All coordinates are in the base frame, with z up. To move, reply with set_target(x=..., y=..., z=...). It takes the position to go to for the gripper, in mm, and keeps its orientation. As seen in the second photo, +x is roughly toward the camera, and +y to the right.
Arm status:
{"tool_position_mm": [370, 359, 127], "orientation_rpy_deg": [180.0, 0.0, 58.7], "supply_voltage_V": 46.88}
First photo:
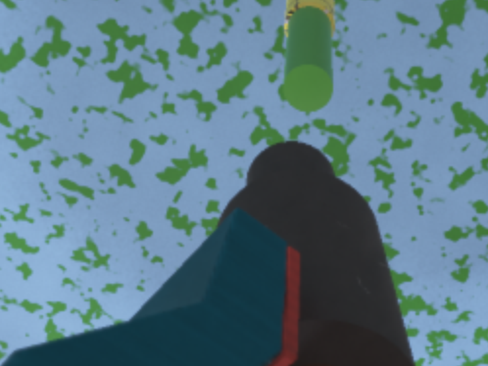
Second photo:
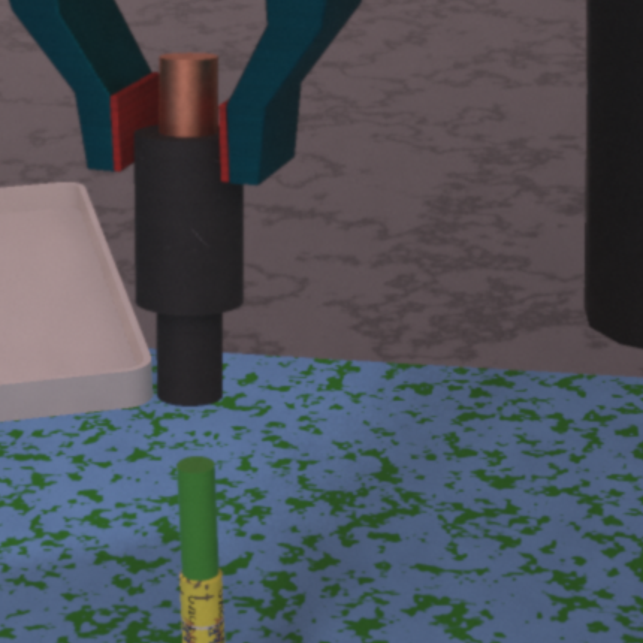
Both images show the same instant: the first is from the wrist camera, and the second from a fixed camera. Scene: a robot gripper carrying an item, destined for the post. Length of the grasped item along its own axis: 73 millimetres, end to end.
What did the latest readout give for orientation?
[180.0, 0.0, 58.7]

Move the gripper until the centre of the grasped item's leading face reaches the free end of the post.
set_target(x=363, y=360, z=108)

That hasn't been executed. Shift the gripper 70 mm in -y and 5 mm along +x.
set_target(x=375, y=289, z=127)
